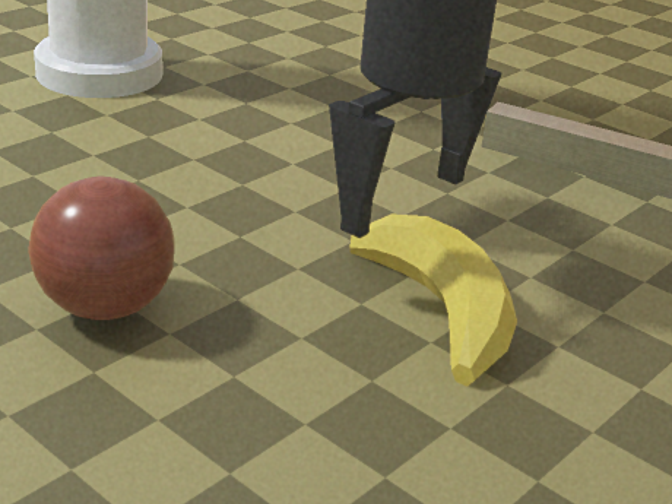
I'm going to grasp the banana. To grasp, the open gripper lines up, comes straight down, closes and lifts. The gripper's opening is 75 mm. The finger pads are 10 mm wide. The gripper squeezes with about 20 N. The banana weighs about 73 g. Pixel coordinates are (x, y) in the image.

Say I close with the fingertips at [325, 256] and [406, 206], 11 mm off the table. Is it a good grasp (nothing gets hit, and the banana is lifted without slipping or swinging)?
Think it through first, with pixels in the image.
Way in: clear.
The fingers overlap it by 7 mm from their tips.
They meet a corner or a slope.
That's too steep for friction to hold.
Answer: No.
